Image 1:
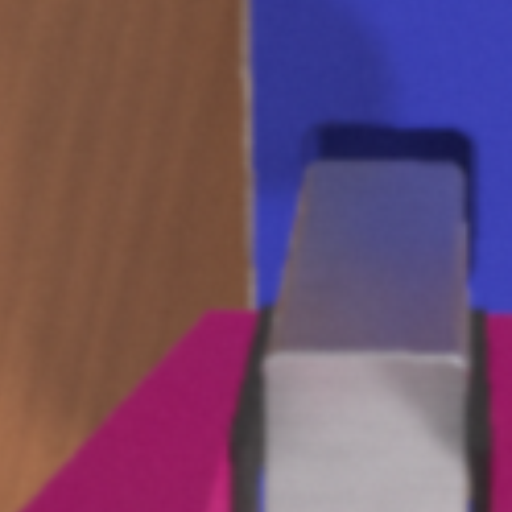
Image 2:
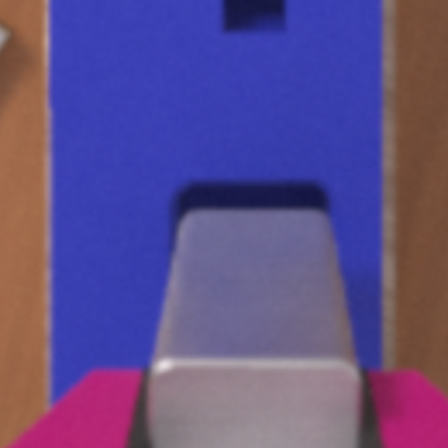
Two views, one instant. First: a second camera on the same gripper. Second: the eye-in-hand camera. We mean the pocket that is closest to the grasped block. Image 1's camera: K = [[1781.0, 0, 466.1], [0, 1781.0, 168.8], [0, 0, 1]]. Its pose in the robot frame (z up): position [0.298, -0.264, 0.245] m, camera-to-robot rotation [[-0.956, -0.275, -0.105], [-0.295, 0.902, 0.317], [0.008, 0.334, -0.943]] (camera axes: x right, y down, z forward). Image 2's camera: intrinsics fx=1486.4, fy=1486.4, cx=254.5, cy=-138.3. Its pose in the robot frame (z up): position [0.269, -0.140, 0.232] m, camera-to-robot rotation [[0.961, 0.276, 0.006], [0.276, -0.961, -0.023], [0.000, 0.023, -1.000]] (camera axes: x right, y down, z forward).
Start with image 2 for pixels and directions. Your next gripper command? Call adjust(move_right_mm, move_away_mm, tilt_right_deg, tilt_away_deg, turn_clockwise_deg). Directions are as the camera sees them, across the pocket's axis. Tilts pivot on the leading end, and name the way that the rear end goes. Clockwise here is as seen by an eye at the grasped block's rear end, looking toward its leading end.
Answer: adjust(-0.3, 0.0, 0, 0, 0)

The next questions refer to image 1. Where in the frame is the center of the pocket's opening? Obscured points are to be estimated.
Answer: (389, 206)

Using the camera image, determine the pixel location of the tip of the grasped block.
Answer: (384, 234)

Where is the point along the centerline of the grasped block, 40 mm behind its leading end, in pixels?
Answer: (370, 398)

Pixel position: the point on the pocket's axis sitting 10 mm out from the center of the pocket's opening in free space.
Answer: (386, 238)

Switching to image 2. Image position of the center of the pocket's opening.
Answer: (253, 263)

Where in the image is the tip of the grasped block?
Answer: (256, 285)

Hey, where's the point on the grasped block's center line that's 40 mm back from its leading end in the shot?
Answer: (255, 421)

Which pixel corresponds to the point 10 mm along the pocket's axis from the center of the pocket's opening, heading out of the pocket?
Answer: (253, 288)

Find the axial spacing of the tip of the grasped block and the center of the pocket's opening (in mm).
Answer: 8.9 mm

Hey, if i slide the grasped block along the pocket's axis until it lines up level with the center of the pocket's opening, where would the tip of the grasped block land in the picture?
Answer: (256, 263)

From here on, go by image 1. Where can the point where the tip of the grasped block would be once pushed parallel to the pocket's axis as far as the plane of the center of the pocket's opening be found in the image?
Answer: (386, 206)
